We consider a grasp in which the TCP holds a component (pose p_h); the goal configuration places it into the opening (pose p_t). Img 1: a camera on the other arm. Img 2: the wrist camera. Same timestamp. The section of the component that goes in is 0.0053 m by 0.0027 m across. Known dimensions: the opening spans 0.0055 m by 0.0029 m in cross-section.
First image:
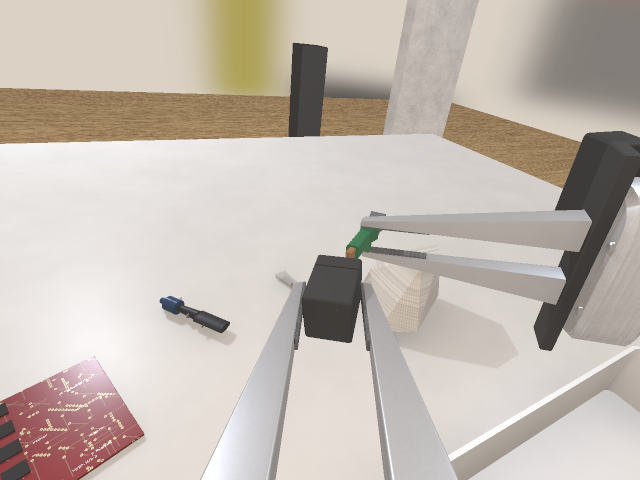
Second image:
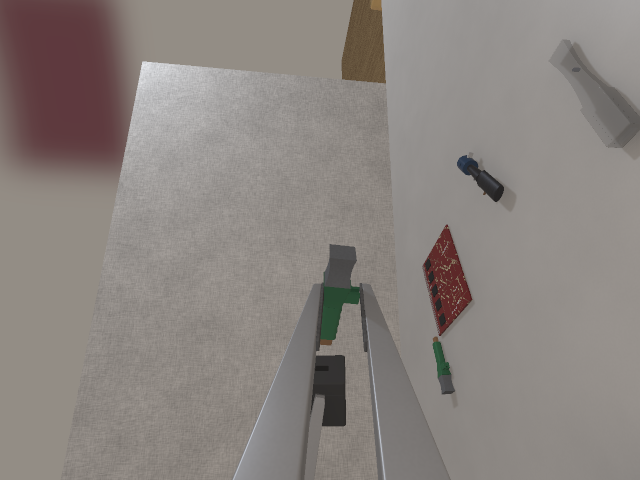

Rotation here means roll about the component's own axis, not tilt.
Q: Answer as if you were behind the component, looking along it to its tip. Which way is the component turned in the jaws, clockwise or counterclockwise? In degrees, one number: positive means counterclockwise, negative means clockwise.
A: 3
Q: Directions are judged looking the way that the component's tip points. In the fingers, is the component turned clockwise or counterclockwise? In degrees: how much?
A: 3° counterclockwise
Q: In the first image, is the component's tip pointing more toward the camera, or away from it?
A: toward
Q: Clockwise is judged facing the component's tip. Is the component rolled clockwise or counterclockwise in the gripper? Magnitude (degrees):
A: 3° clockwise
